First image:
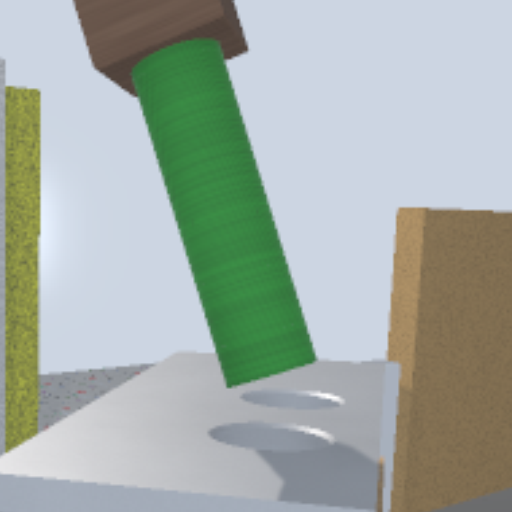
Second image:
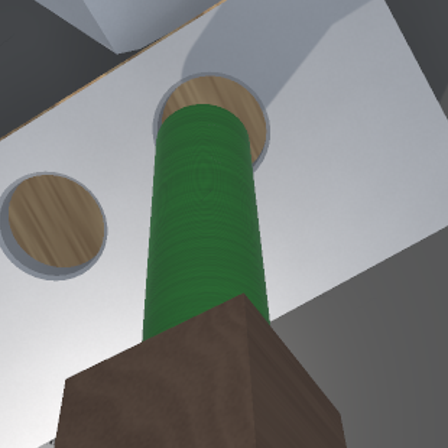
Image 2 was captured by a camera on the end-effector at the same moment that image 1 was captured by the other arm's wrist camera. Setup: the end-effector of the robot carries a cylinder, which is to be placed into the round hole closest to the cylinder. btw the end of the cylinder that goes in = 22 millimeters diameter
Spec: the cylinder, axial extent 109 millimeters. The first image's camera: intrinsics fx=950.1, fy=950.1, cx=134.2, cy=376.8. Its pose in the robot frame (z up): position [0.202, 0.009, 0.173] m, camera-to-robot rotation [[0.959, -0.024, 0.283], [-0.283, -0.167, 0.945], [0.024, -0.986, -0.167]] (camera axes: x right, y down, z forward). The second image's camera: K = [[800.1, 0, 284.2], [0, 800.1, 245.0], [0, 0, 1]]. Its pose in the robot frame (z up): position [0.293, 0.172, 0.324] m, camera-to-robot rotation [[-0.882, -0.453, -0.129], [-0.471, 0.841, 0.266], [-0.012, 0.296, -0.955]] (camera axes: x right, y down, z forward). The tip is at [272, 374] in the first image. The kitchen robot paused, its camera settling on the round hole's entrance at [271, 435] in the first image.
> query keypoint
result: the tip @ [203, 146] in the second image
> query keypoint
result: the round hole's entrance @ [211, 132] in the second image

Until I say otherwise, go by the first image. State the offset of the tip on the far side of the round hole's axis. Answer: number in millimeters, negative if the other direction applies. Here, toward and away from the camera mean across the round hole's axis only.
+1.0
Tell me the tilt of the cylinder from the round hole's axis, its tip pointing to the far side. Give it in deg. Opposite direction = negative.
-8
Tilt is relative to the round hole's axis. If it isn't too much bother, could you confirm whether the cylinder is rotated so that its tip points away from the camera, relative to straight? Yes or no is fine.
No
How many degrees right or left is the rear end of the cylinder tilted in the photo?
20° left.
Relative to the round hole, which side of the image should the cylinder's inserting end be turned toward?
Left
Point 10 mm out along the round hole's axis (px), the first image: [273, 394]
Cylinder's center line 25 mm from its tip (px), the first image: [240, 273]
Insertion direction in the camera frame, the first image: [-0.02, 0.99, 0.17]
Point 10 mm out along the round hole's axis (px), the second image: [207, 138]
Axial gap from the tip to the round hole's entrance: 14.5 mm
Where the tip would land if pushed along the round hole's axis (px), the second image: [209, 135]
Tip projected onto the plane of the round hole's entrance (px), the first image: [269, 434]
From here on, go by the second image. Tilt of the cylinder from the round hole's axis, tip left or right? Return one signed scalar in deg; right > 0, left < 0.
-6
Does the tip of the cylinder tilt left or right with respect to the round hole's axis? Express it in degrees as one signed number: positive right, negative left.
-6
